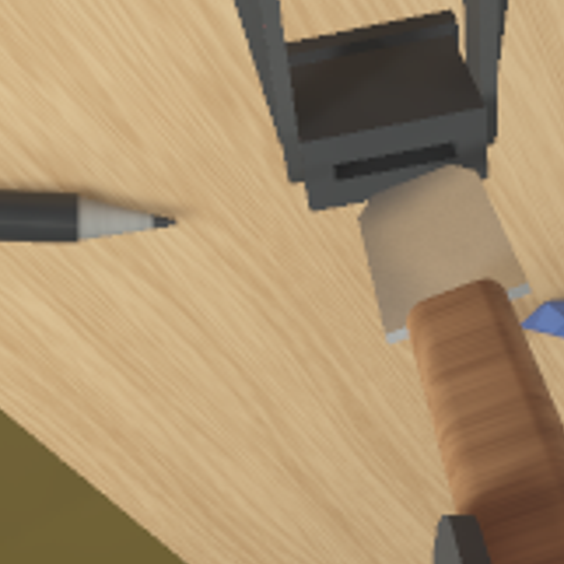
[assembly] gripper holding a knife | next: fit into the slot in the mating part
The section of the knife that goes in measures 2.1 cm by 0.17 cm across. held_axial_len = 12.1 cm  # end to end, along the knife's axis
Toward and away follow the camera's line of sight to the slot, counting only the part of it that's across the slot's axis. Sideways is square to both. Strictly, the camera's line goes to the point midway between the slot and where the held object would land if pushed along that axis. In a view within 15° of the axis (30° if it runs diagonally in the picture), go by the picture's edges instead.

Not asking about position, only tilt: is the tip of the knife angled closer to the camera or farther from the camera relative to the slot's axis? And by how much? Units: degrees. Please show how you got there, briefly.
If it were straight, the knife would be seen about 30° from end-on
It's seen about 22° from end-on
Its tail end leans 30 - 22 = 8° closer to the camera, so its tip points farther from the camera
Final answer: Farther, 8°
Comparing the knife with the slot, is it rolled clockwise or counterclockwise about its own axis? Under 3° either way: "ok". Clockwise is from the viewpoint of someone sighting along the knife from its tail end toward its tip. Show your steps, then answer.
Across its tip, its midline runs from (373, 197) to (451, 166)
Matched to the slot, that would run from (371, 189) to (452, 174)
So it's rolled about 12° counterclockwise
Final answer: Counterclockwise
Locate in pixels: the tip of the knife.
(411, 181)
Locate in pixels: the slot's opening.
(395, 161)
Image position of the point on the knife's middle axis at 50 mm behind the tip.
(456, 311)
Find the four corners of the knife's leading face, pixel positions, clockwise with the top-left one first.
(372, 194), (450, 164), (451, 168), (373, 199)
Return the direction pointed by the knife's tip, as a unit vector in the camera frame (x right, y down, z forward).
[-0.01, -0.60, 0.80]
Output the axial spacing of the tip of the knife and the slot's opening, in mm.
11.8 mm
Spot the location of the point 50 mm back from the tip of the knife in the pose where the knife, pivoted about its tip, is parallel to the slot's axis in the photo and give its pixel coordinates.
(469, 351)
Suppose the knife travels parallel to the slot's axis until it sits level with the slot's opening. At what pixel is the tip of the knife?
(401, 149)
